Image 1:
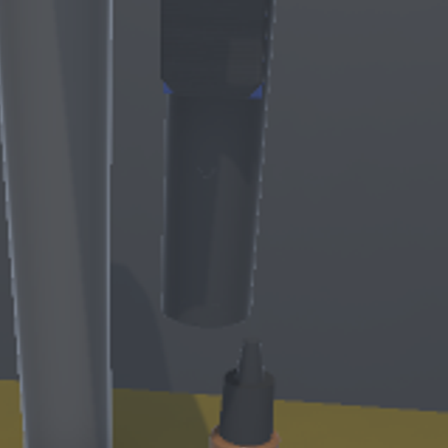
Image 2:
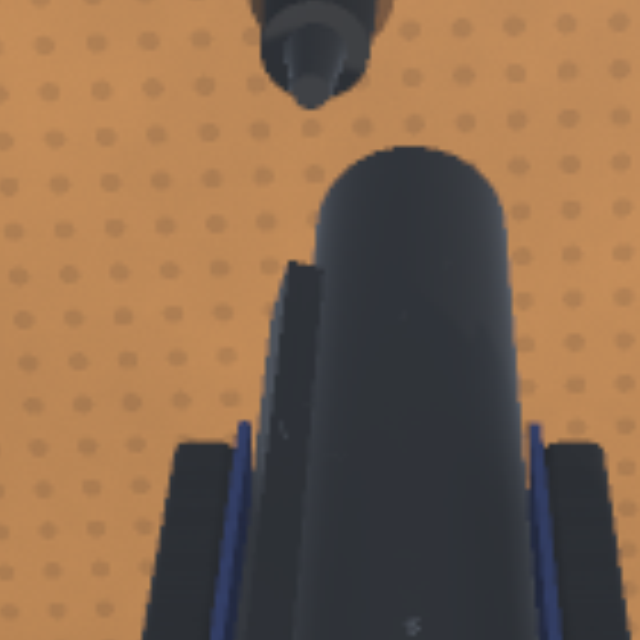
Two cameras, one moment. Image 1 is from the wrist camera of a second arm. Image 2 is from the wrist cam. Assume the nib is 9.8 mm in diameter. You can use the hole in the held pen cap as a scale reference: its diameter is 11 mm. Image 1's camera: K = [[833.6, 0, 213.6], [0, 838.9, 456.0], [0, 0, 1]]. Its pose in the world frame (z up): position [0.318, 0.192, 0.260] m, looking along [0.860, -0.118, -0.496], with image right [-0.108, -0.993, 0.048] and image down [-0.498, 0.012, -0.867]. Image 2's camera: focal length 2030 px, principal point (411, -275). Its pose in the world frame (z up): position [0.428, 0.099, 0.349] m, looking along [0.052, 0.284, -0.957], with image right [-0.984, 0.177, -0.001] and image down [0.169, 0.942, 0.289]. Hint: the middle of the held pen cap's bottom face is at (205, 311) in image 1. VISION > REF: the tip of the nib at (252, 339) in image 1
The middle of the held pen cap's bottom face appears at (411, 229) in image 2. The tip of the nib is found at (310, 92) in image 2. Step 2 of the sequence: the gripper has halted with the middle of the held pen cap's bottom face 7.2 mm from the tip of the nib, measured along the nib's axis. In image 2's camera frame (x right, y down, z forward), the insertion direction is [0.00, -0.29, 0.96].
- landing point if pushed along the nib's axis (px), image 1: (203, 353)
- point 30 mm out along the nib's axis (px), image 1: (266, 153)
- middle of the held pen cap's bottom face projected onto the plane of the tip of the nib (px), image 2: (411, 181)
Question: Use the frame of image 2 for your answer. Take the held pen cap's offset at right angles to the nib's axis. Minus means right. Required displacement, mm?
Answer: 8.1 mm
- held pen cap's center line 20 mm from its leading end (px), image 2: (410, 389)
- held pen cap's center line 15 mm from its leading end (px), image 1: (210, 215)
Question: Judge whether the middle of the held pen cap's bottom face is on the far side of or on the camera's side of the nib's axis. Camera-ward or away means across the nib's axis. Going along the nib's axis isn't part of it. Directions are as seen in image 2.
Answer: far side
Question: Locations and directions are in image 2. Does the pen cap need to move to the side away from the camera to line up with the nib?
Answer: No
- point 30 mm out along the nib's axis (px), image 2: (287, 312)
